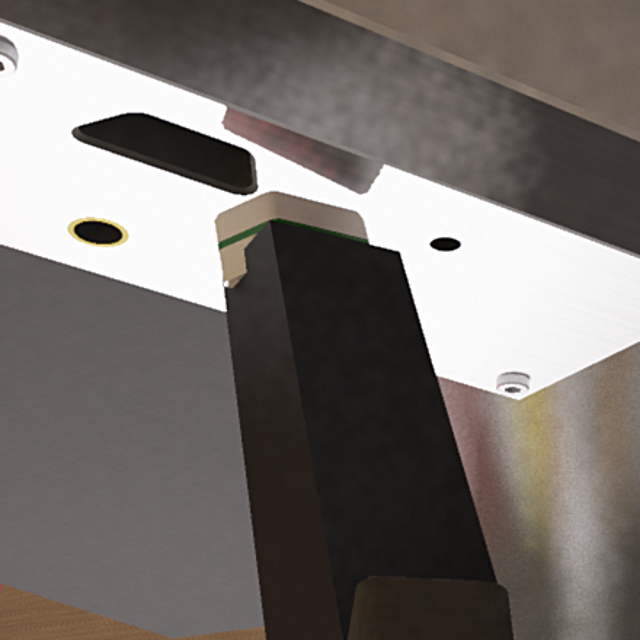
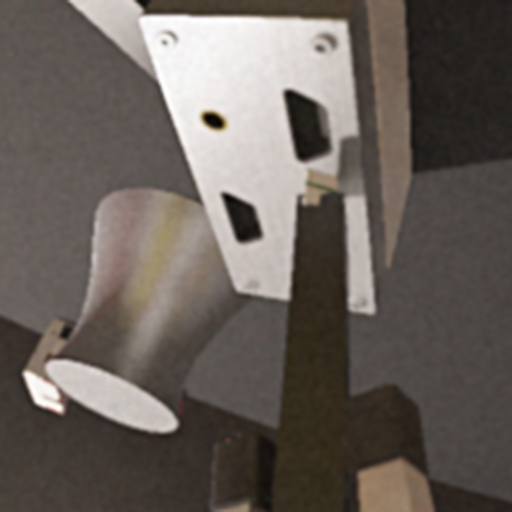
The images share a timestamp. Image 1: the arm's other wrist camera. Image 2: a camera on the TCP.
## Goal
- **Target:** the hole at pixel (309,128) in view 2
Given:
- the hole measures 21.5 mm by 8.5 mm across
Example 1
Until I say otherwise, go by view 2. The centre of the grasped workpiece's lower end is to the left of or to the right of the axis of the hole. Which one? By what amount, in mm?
8.0 mm right

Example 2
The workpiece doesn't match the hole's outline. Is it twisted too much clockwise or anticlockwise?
clockwise

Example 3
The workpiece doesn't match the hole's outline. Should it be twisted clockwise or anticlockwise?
anticlockwise

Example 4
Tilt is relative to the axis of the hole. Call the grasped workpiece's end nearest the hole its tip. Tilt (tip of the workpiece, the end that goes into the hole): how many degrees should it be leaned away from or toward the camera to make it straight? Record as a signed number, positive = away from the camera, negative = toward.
3°

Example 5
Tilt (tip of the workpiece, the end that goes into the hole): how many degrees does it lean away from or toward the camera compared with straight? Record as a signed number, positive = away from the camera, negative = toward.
-3°

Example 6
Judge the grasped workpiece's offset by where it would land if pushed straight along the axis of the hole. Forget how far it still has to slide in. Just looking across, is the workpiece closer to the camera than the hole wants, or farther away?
farther away

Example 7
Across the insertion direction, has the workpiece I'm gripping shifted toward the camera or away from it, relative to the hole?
It has shifted away from the camera.

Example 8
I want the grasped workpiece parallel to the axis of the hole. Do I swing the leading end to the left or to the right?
right

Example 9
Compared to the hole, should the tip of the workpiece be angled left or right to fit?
Right.
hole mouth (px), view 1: (177, 150)
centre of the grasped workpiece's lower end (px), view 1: (302, 217)
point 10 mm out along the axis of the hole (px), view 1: (167, 228)
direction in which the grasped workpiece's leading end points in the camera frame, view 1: [-0.17, -0.79, 0.60]
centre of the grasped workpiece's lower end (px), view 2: (324, 191)
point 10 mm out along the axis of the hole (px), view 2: (296, 160)
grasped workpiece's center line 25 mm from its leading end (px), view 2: (321, 289)
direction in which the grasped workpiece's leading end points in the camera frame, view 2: [0.06, -0.83, 0.56]
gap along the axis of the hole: 5.0 mm
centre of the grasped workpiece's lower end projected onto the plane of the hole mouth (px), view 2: (329, 176)
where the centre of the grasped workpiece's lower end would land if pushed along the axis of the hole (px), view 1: (304, 179)
